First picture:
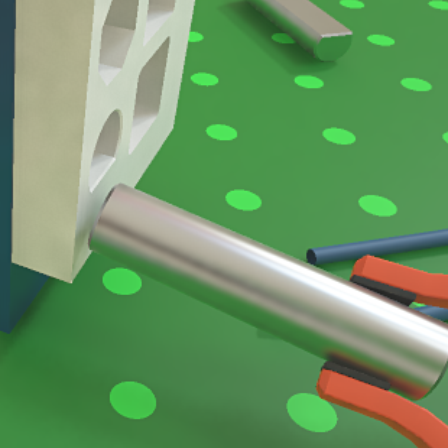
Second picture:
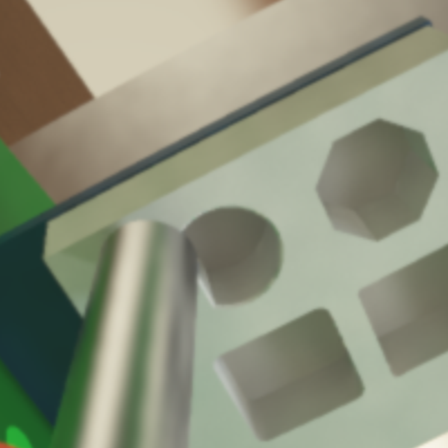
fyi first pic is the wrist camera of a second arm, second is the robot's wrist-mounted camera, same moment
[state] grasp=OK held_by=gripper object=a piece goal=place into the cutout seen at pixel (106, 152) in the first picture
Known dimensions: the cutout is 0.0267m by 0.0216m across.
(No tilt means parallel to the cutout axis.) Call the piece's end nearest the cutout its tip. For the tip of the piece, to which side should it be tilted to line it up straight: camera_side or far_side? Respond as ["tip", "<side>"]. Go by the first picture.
["tip", "far_side"]
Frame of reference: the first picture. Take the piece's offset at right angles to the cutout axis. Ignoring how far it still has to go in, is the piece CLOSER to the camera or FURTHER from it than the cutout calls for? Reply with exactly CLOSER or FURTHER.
FURTHER
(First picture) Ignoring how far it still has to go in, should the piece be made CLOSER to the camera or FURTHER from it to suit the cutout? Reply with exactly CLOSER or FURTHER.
CLOSER
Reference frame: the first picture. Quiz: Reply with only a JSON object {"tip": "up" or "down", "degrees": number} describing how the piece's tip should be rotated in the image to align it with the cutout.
{"tip": "down", "degrees": 7.3}
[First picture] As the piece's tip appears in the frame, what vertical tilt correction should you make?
Tip tilted down
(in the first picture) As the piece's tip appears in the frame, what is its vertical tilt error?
Tip tilted up
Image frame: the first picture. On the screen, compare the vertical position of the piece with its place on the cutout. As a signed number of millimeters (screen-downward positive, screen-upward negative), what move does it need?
-19.3 mm
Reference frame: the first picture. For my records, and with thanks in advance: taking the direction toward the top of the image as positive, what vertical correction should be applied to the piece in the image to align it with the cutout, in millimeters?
+19.3 mm
